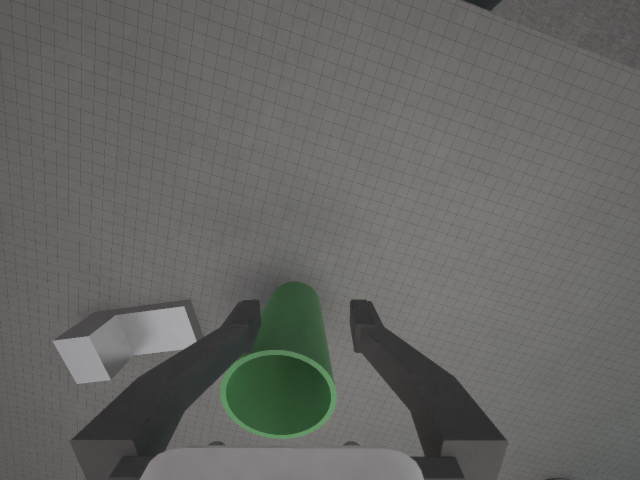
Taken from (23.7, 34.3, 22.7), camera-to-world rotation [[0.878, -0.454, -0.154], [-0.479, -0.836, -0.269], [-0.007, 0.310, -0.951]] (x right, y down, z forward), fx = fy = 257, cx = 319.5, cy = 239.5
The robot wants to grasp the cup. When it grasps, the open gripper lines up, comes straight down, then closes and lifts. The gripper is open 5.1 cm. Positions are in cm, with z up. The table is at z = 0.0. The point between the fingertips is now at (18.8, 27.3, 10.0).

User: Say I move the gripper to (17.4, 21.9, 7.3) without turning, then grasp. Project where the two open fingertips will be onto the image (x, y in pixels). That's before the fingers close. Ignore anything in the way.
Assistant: (292, 354) and (361, 354)

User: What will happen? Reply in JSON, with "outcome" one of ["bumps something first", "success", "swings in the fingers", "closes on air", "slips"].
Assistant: {"outcome": "success"}
